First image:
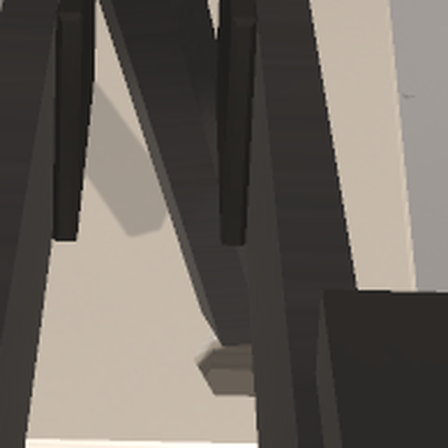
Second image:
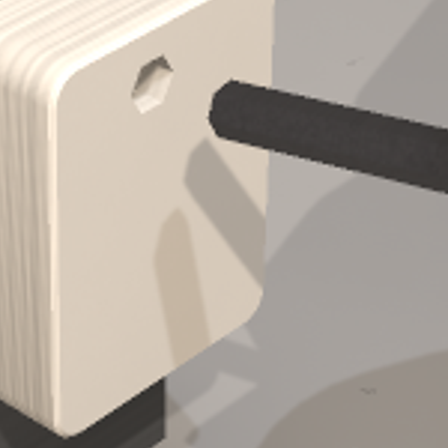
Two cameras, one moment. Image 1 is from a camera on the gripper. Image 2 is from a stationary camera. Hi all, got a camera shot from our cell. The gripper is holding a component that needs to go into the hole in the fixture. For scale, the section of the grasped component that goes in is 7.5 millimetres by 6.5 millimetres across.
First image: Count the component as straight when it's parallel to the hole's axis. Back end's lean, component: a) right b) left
b

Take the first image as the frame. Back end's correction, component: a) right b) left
a

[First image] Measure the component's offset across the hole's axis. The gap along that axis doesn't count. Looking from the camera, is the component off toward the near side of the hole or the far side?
Near side

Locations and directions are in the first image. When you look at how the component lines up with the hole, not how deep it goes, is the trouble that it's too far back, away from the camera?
No

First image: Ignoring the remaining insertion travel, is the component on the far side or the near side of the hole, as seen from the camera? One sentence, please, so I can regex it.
It is on the near side.

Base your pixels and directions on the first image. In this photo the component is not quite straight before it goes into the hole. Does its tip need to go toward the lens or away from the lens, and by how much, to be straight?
Toward the lens, 6°

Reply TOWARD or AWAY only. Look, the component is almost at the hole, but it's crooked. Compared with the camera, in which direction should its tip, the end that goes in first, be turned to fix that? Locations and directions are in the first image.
TOWARD
